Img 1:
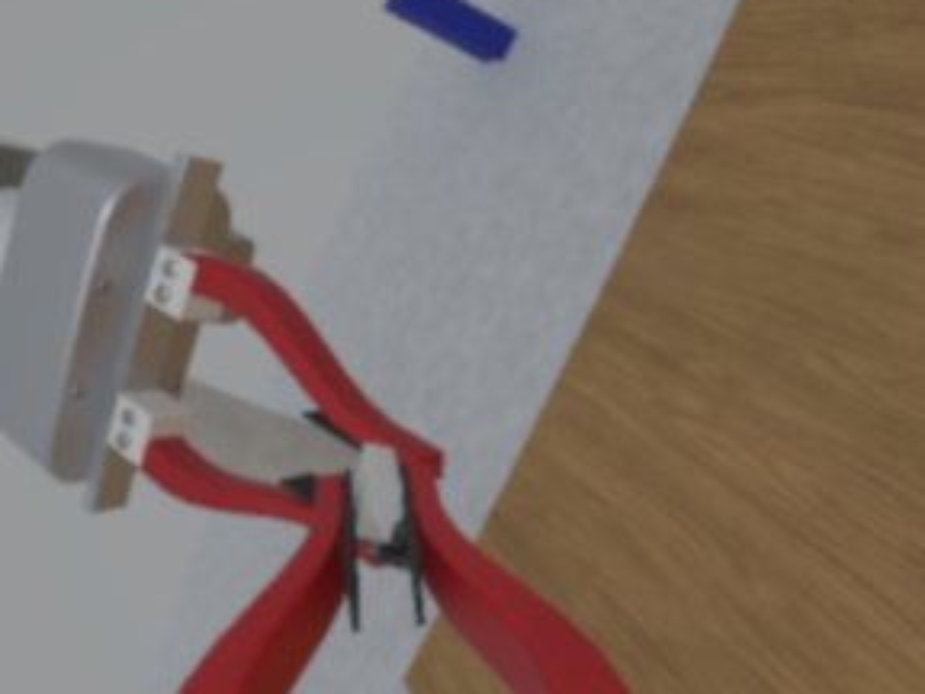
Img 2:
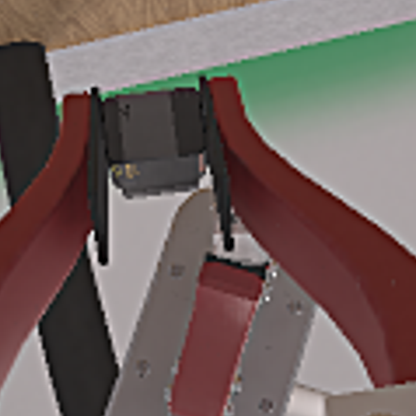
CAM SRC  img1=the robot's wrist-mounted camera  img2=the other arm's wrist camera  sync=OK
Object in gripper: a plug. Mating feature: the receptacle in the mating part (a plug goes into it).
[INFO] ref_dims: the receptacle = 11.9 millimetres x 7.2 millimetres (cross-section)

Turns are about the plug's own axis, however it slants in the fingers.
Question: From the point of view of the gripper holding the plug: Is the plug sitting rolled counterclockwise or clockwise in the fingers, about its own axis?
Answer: Clockwise
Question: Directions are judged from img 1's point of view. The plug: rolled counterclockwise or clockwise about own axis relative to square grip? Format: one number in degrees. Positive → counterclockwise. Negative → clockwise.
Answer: -19
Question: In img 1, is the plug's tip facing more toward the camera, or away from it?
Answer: Away
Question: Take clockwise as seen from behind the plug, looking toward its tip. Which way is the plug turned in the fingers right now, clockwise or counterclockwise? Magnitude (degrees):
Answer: Clockwise, 19 degrees
